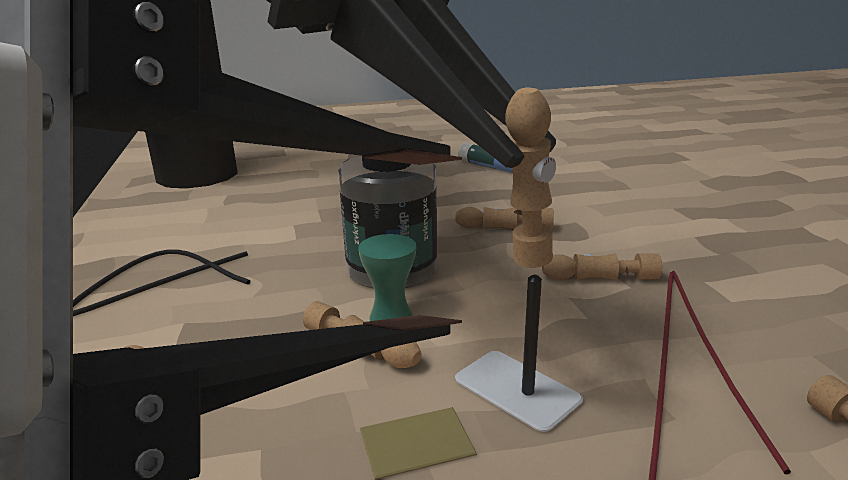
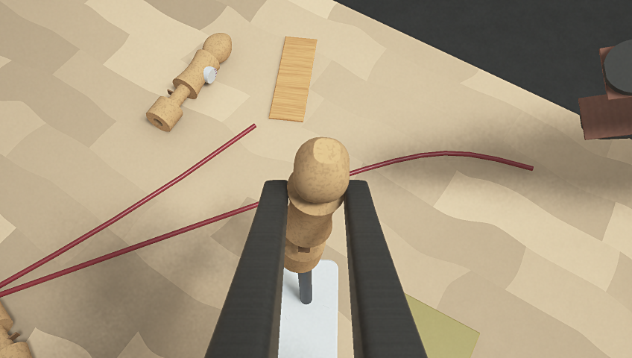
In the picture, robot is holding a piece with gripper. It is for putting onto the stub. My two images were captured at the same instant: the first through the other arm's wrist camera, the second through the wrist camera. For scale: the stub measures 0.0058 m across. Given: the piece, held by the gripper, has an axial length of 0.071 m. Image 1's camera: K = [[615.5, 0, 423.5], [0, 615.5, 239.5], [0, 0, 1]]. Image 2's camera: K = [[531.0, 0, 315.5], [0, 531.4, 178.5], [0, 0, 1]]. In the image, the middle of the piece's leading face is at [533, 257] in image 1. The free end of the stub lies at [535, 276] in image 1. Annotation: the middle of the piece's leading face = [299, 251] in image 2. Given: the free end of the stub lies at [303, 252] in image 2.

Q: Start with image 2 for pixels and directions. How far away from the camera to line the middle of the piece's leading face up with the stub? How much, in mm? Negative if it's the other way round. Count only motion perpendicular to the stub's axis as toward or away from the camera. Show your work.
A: Image 2: lower end at [299, 251], stub at [303, 252]
Image 1: lower end at [533, 257], stub at [535, 276]
Let g be the gap along the axis, d the offset away from image 2's camera, and s the offset to the right in image 2
s ≈ -1.7 mm
In image 2 it looks 0.5 mm out along the axis: 0.36 g + 0.93 d + 0.01 s = 0.5
In image 1 it looks 7.7 mm out along the axis: 0.88 g - 0.22 d - 0.41 s = 7.7
Solving: g = 7.4 mm, d = -2.3 mm
Answer: 2.3

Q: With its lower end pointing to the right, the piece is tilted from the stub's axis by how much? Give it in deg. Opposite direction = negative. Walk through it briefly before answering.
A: Lower end at [299, 251]
50 mm back along its center line: [316, 190]
If it were straight, that would be at [294, 187]
The difference has a component of 21.8 px to the right
At about 3.57 px/mm, that's 21.8 / 3.57 = 6.1 mm
Its tail end leans asin(6.1 / 50) = 7° that way, so its lower end points to the left
Answer: -7

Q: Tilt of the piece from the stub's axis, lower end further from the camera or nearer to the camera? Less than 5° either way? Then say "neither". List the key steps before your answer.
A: Lower end at [299, 251]
50 mm back along its center line: [316, 190]
If it were straight, that would be at [294, 187]
The difference has a component of 3.8 px nearer to the camera
At about 3.16 px/mm, that's 3.8 / 3.16 = 1.2 mm
Its tail end leans asin(1.2 / 50) = 1° that way, so its lower end points further from the camera
Answer: neither

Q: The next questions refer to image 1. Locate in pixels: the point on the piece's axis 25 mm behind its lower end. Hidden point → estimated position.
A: [531, 204]

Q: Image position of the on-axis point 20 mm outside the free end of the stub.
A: [537, 233]

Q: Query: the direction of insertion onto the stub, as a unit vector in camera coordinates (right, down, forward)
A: [0.02, 0.91, 0.42]

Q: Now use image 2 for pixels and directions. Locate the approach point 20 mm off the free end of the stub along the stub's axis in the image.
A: [302, 231]

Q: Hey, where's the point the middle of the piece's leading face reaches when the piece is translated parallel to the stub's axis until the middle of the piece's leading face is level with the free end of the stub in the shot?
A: [299, 258]

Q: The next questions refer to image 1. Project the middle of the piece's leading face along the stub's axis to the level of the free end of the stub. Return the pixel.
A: [532, 273]

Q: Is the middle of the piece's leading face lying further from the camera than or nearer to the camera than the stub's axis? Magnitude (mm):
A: 2.6 mm further

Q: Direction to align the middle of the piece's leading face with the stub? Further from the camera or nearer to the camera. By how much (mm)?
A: 2.6 mm nearer

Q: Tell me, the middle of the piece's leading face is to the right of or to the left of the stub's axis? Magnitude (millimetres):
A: 1.2 mm left
